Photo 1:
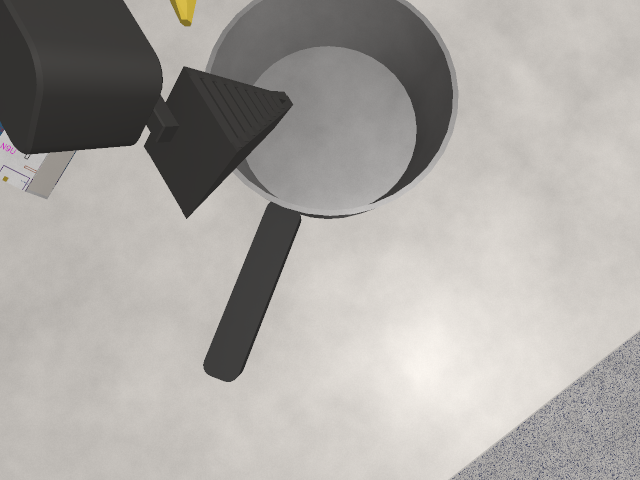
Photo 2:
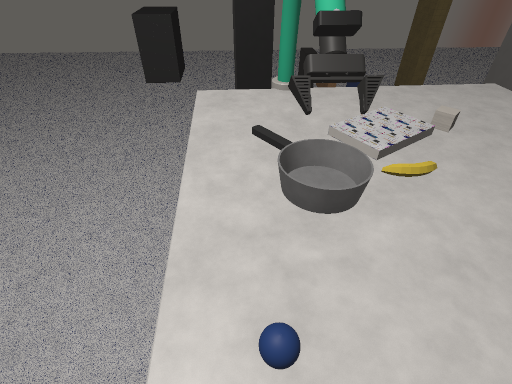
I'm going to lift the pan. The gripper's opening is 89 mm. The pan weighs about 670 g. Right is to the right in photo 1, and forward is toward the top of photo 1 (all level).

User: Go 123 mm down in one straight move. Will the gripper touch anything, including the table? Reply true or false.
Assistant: true
